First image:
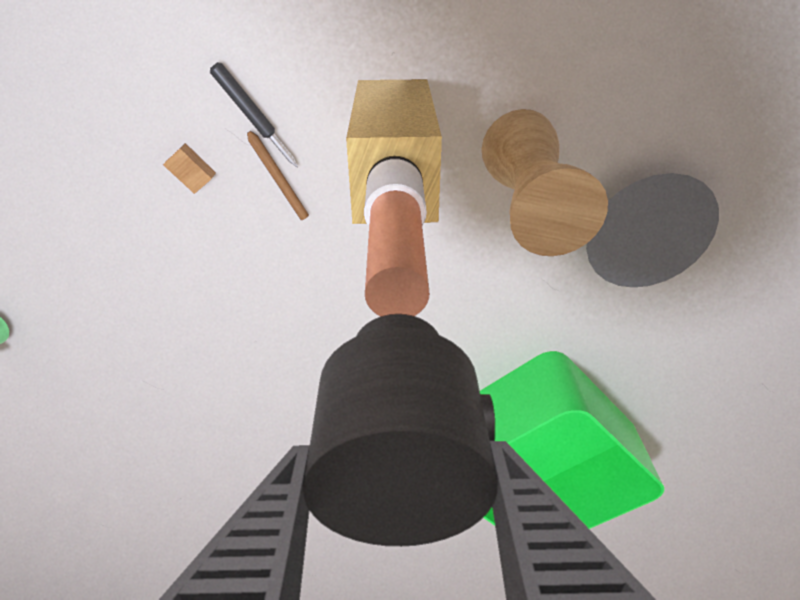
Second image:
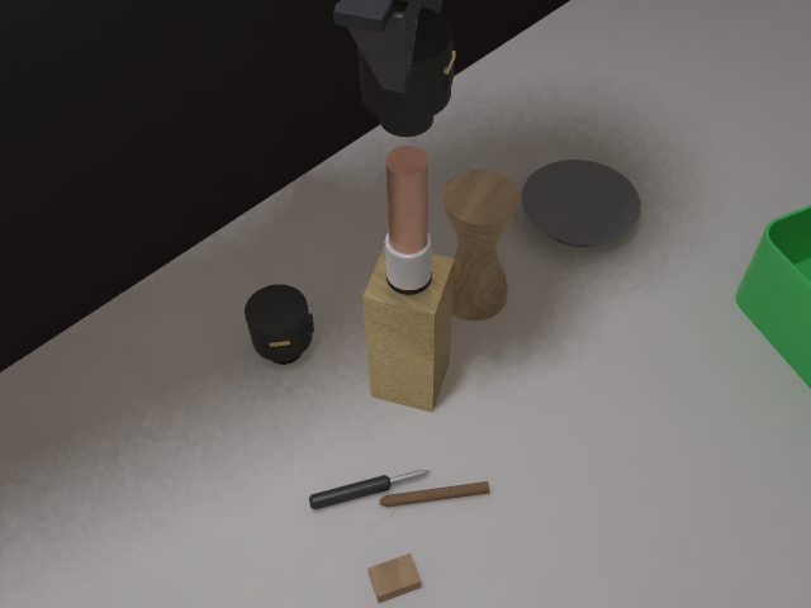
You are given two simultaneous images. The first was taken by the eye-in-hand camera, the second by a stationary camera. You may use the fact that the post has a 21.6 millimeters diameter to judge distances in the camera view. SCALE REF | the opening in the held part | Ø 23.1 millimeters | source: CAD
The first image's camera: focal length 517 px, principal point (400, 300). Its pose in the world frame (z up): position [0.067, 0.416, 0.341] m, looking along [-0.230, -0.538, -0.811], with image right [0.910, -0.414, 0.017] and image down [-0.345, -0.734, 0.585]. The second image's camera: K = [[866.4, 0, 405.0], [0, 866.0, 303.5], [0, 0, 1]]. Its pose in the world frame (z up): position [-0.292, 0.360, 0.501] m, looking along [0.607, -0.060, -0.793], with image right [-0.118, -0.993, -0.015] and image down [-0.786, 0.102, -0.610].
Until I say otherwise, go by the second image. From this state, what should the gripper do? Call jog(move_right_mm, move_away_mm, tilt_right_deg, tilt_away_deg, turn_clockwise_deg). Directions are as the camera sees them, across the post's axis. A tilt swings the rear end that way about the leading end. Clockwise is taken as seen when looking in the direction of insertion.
jog(-0.1, 0.2, 0, 0, 0)
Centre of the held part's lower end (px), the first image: (397, 348)
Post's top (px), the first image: (397, 294)
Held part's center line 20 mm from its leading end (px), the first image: (398, 399)
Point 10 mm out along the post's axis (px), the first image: (397, 313)
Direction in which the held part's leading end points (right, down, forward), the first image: [-0.02, -0.58, 0.81]
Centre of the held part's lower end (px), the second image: (406, 119)
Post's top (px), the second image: (407, 160)
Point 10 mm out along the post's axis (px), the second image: (406, 145)
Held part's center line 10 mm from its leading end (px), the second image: (406, 102)
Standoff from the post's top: 26.5 mm
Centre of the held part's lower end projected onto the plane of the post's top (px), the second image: (407, 160)
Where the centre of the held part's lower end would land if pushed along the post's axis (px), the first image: (396, 295)
